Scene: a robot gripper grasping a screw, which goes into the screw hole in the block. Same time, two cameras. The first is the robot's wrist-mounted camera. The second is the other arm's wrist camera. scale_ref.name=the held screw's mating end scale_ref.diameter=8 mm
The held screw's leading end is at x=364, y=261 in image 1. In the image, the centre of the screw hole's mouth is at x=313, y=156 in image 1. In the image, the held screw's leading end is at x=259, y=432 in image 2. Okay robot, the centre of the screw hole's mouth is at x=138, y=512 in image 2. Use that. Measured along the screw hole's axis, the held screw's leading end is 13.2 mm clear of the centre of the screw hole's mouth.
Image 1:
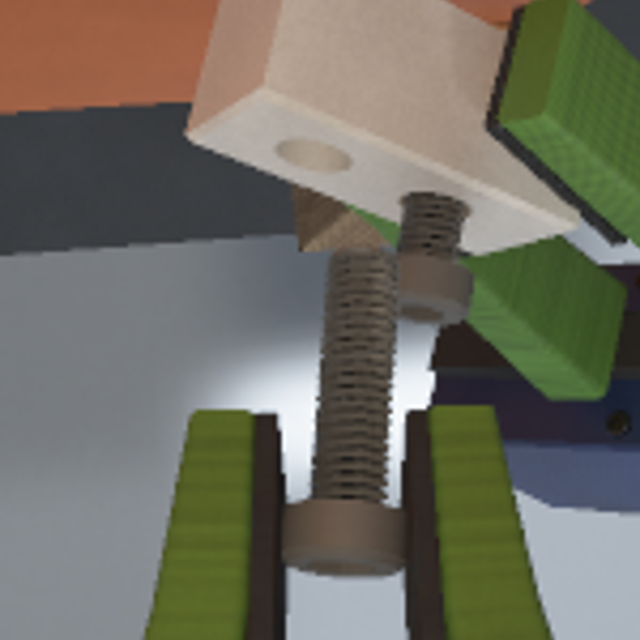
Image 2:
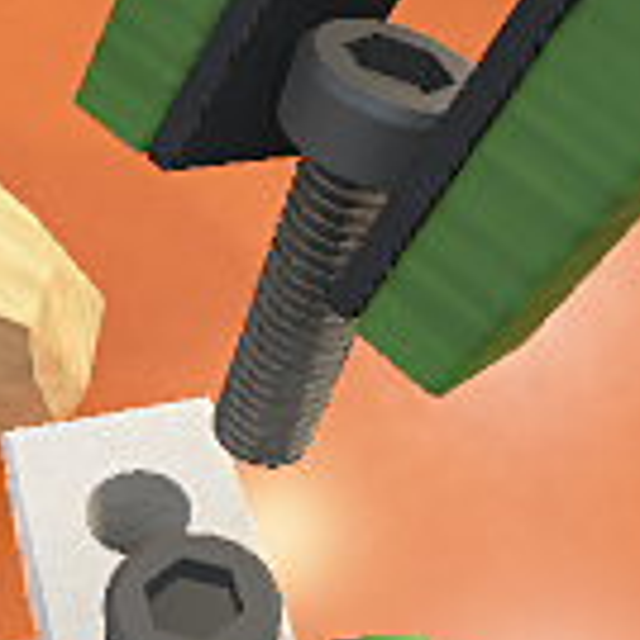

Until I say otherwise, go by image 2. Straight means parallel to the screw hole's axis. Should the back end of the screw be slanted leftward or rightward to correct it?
It should be slanted leftward.
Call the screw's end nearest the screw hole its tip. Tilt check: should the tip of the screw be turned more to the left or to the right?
right
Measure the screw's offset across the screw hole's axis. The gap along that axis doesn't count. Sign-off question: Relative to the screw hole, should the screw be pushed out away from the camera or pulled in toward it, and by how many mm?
Out away from the camera, 1.5 mm
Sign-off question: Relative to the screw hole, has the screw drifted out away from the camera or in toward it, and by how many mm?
In toward the camera, 1.5 mm
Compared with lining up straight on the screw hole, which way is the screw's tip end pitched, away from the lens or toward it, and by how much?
Toward the lens, 3.5°
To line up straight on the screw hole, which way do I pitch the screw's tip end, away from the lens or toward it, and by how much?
Away from the lens, 3.5°
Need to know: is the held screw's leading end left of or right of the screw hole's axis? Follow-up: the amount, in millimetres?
Right, 9.6 mm
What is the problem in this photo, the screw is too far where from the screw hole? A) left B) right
B
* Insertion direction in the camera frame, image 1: [0.18, -0.94, 0.30]
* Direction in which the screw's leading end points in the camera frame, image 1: [0.07, -0.88, 0.46]
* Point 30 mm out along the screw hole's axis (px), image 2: x=132, y=250
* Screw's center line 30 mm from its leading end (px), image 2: x=384, y=106
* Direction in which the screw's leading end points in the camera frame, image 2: [-0.21, 0.66, 0.72]
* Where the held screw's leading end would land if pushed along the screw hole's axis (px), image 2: x=249, y=530
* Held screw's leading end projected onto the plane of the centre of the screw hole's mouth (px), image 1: x=384, y=150
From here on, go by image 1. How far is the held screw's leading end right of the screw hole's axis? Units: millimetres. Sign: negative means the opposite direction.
7.9
